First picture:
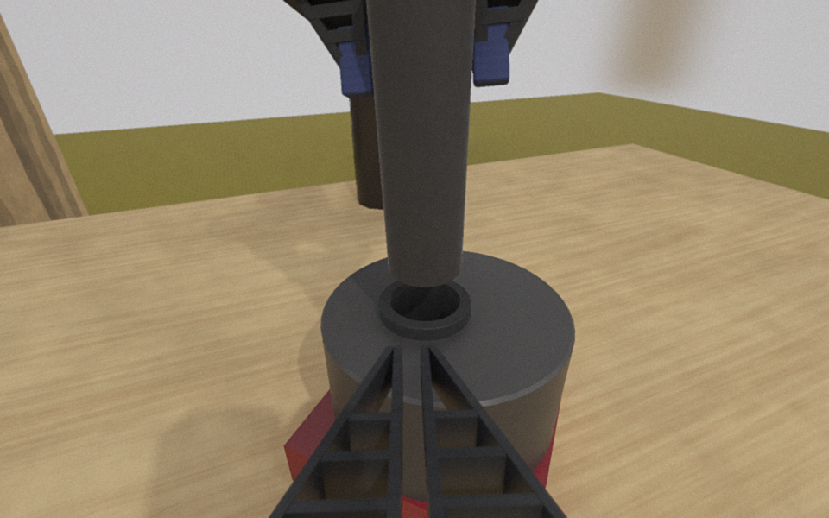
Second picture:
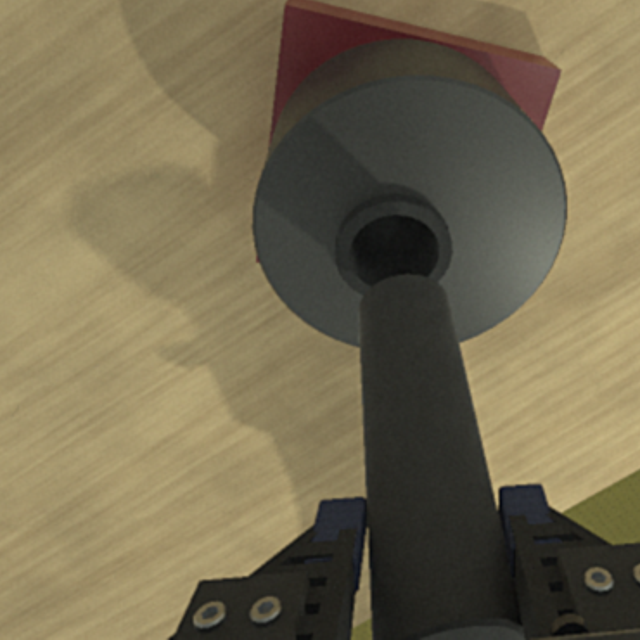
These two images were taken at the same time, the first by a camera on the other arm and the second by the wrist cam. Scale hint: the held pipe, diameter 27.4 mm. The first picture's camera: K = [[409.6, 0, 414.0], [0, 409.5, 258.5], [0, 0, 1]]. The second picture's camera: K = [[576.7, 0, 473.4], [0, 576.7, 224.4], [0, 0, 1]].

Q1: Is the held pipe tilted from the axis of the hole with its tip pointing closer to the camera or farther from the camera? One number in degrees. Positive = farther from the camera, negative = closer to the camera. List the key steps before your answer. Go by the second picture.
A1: If it were straight, the held pipe would be seen about 37° from end-on
It's seen about 44° from end-on
Its rear end leans 44 - 37 = 7° farther from the camera, so its tip points closer to the camera
Answer: -7

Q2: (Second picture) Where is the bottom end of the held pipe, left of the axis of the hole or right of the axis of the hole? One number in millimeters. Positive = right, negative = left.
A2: +0.5

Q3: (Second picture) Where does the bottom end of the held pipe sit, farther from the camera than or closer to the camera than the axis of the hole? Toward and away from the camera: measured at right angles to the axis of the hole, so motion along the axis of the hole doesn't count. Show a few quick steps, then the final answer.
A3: The second picture: tip at [404, 309], hole at [395, 254]
The first picture: tip at [425, 263], hole at [424, 299]
Let g be the gap along the axis, d the offset away from the second picture's camera, and s the offset to the right in the second picture
s ≈ 0.5 mm
In the second picture it looks 16.8 mm out along the axis: 0.52 g + 0.85 d = 16.8
In the first picture it looks 13.1 mm out along the axis: 0.82 g - 0.58 d - 0.04 s = 13.1
Solving: g = 20.9 mm, d = 7.0 mm
Answer: farther
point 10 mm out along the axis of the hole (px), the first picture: [424, 278]
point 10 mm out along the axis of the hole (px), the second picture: [397, 271]
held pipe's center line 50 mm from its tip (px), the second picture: [425, 460]
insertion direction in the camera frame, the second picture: [-0.19, -0.48, 0.86]
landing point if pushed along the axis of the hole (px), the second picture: [399, 271]
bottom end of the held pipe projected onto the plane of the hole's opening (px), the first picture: [424, 309]
